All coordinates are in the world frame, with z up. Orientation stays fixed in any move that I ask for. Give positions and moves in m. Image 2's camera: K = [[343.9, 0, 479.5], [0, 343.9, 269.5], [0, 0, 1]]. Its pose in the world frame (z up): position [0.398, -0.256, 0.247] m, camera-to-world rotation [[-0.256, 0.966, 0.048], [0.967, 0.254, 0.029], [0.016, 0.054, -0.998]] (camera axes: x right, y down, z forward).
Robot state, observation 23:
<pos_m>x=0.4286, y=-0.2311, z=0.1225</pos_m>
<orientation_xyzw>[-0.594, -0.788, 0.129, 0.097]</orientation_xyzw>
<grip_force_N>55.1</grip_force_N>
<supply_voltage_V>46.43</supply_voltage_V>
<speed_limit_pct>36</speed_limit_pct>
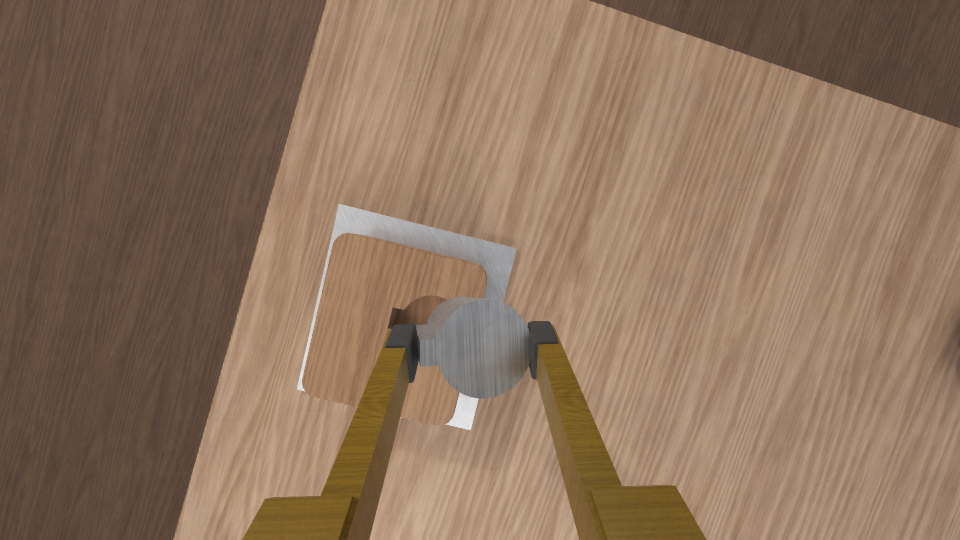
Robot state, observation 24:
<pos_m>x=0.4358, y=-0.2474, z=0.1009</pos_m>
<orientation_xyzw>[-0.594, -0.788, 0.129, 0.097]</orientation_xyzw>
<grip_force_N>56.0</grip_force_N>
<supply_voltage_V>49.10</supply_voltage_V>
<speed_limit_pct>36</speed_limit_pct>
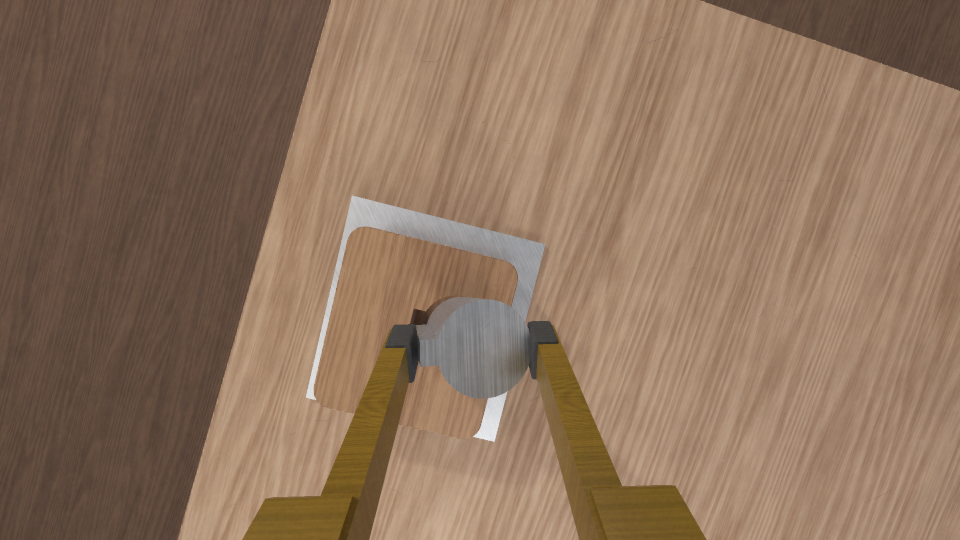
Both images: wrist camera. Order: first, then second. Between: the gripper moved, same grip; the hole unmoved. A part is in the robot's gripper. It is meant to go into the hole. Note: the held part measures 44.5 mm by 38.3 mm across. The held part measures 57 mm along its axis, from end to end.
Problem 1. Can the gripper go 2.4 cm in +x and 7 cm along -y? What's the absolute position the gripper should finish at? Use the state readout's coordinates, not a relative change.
x=0.4598, y=-0.3174, z=0.1009
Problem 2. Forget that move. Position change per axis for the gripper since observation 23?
x=0.0072, y=-0.0163, z=-0.0216
